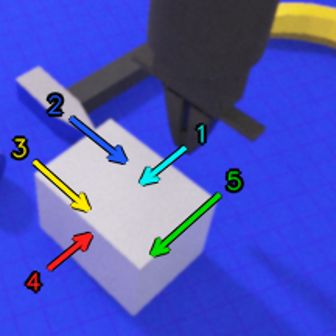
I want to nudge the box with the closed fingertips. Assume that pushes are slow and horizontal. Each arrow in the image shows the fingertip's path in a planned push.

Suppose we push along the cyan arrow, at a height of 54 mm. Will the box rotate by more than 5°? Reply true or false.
false
